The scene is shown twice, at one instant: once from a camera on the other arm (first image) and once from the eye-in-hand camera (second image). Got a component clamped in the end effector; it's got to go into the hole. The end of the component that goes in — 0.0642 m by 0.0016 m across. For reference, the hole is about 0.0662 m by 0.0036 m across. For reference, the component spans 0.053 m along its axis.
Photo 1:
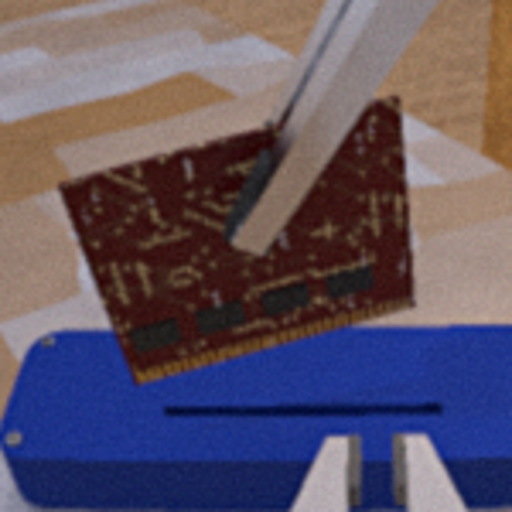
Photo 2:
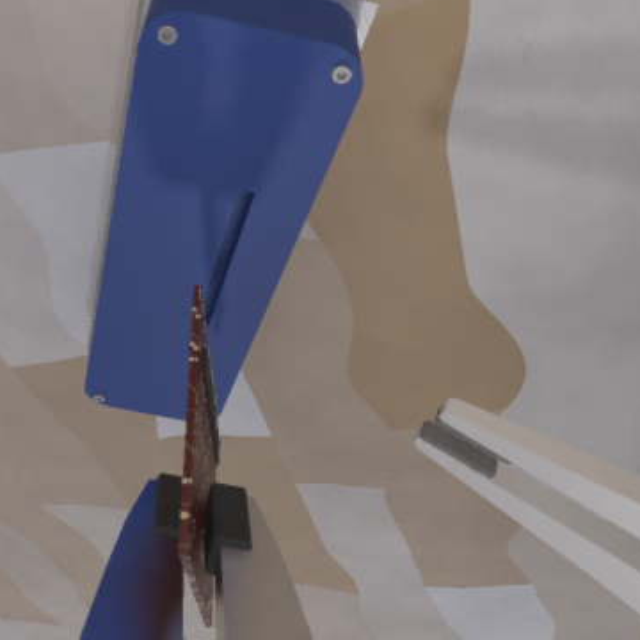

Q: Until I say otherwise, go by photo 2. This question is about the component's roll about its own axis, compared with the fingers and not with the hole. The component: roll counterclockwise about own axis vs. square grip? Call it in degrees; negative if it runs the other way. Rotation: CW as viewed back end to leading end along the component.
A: 14
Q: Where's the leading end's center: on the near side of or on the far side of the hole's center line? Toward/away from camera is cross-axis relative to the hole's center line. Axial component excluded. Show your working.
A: Photo 2: leading end at (207, 357), hole at (217, 280)
Photo 1: leading end at (276, 344), hole at (302, 410)
Let g be the gap along the axis, d the offset away from photo 2's camera, and s the offset to the right in photo 2
s ≈ -0.5 mm
In photo 2 it looks 19.2 mm out along the axis: 0.76 g + 0.65 d = 19.2
In photo 1 it looks -4.9 mm across the axis (right is positive): -1.0 d + 0.09 s = -4.9
Solving: g = 21.1 mm, d = 4.9 mm
Answer: far side
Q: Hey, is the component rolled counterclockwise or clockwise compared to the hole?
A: counterclockwise
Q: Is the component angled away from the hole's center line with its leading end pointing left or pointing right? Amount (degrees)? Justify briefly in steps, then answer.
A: Leading end at (207, 357)
50 mm back along its center line: (198, 579)
If it were straight, that would be at (186, 569)
The difference has a component of 13.5 px right
At about 5.01 px/mm, that's 13.5 / 5.01 = 2.7 mm
Its back end leans asin(2.7 / 50) = 3° that way, so its leading end points left
Answer: left, 3°
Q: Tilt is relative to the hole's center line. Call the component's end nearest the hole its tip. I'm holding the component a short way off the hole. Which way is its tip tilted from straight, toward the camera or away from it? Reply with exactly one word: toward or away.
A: toward
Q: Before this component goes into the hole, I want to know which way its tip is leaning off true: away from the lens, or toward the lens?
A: Toward the lens
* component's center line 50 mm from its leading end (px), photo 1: (233, 152)
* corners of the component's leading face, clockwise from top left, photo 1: (139, 380), (408, 304), (411, 309), (140, 385)
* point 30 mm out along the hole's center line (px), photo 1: (296, 312)
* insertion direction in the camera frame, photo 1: [0.01, 0.75, 0.66]
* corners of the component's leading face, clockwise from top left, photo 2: (194, 287), (201, 287), (217, 410), (212, 410)
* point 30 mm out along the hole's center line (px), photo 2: (207, 377)
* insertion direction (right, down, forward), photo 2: [0.10, -0.69, 0.72]
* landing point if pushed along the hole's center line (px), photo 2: (214, 292)
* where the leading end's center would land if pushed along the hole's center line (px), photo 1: (281, 411)
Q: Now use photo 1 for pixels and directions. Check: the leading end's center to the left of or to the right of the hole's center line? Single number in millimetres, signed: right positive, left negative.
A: -4.9
